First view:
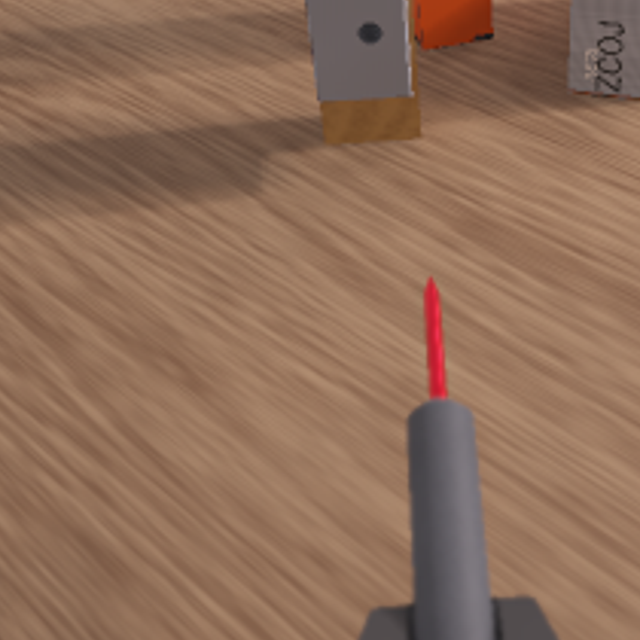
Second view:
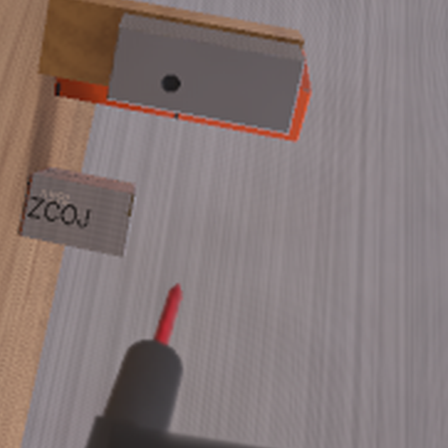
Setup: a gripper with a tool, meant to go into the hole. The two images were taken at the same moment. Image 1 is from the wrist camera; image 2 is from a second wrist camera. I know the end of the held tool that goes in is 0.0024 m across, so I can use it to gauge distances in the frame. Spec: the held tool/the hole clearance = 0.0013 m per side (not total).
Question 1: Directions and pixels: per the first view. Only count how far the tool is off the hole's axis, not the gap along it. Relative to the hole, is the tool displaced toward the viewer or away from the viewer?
Toward the viewer
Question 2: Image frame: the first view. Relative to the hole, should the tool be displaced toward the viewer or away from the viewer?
Away from the viewer
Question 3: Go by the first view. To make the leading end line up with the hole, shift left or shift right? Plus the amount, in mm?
9.0 mm left
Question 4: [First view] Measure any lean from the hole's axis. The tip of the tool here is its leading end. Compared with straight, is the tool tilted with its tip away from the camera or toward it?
It's tilted with its tip toward the camera.
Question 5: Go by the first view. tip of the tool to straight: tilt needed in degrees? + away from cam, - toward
+7°
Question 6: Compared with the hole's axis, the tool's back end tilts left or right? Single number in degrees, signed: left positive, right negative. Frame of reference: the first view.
0
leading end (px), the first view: (430, 276)
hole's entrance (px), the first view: (370, 33)
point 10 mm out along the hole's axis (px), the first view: (370, 55)
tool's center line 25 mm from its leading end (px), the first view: (440, 419)
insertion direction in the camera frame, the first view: [-0.07, -0.60, 0.79]
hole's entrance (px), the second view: (170, 83)
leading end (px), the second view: (178, 284)
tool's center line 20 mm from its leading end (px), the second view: (158, 347)
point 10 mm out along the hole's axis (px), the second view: (169, 94)
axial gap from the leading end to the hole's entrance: 88.8 mm
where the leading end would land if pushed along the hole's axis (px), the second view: (184, 119)
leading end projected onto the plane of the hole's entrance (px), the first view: (412, 7)
